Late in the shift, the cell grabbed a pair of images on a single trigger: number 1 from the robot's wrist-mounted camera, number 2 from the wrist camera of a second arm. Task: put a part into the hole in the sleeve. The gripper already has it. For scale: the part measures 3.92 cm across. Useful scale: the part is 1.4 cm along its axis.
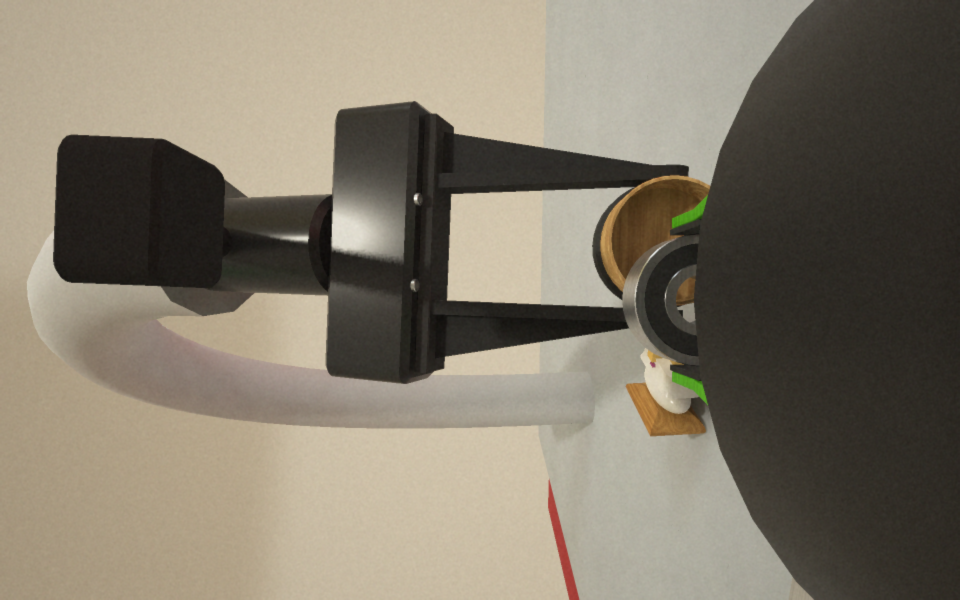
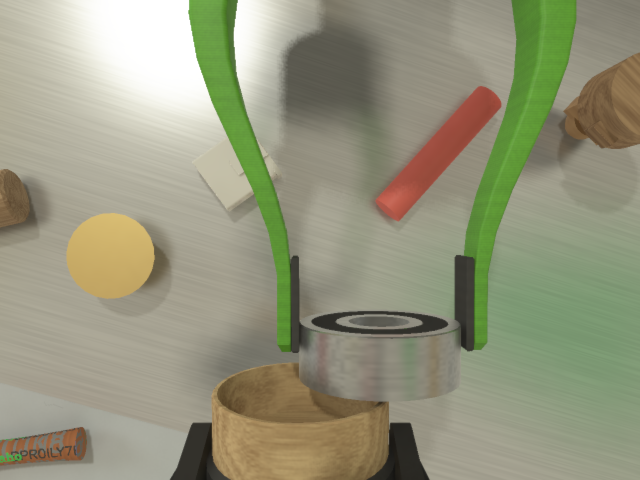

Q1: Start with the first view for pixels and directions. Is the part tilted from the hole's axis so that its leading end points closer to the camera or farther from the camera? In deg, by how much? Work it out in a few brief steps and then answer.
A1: Leading end at (683, 300)
10 mm back along its center line: (696, 300)
If it were straight, that would be at (694, 299)
The difference has a component of 2.0 px farther from the camera
At about 3.41 px/mm, that's 2.0 / 3.41 = 0.6 mm
Its back end leans asin(0.6 / 10) = 3° that way, so its leading end points closer to the camera
Final answer: 3° closer
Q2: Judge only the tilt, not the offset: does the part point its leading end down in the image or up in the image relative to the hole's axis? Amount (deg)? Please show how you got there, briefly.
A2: Leading end at (683, 300)
10 mm back along its center line: (696, 300)
If it were straight, that would be at (694, 299)
The difference has a component of 0.4 px down in the image
At about 3.34 px/mm, that's 0.4 / 3.34 = 0.1 mm
Its back end leans asin(0.1 / 10) = 1° that way, so its leading end points up in the image
Final answer: 1° up
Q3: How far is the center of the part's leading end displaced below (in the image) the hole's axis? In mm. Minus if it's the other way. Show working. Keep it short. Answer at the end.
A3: Leading end at (683, 300), hole at (673, 240)
Gap along the axis ≈ 1.9 mm
Pushed straight in, it lands at (681, 300)
Its miss has a component of 60.0 px down in the image
Scale that way ≈ 3.11 px/mm
Offset = 60.0 / 3.11 = 19.3 mm
Final answer: 19.3
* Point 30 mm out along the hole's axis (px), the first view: (707, 227)
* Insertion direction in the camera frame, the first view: [0.06, 0.00, 1.00]
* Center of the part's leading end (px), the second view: (378, 376)
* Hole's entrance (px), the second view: (300, 388)
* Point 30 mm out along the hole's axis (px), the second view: (300, 264)
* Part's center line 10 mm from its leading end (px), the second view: (378, 335)
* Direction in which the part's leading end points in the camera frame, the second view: [0.00, 1.00, 0.02]
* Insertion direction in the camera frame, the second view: [0.00, 1.00, 0.08]
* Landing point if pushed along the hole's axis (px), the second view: (378, 383)
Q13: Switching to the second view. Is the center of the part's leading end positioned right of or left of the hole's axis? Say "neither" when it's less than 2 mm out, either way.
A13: Right
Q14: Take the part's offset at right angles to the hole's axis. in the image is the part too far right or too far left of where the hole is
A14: too far right
